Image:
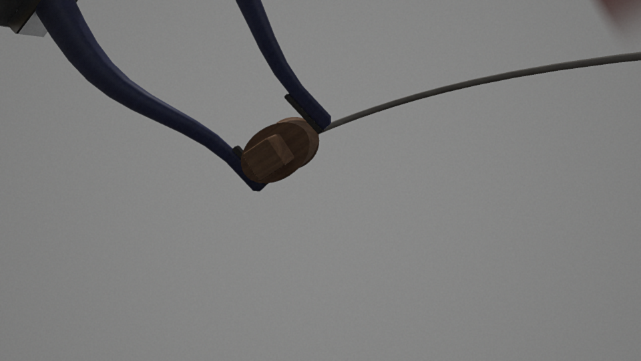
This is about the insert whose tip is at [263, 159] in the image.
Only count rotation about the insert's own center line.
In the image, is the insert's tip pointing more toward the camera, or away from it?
toward
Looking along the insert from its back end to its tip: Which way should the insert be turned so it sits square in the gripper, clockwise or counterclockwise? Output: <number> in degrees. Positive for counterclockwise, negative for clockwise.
-10
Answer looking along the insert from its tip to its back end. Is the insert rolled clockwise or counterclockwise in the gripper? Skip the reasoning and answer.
clockwise
